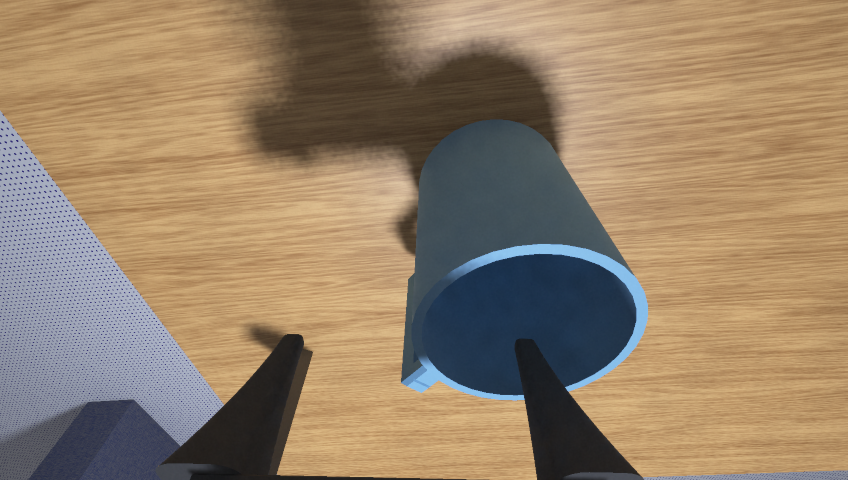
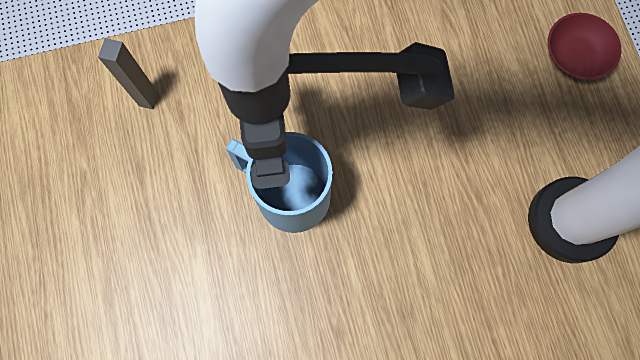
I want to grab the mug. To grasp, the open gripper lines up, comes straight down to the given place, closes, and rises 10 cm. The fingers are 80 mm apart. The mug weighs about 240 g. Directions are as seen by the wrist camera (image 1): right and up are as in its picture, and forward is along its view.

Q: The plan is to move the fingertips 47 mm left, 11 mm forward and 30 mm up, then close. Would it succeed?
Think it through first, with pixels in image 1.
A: Open fingertips: [197, 259] and [393, 263]
Their height above the table: 68 mm
Way in: a finger hits the mug at [411, 324].
Answer: No

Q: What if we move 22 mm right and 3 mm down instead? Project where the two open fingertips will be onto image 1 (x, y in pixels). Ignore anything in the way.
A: [361, 348] and [573, 352]

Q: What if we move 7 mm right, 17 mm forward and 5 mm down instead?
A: [333, 340] and [522, 344]
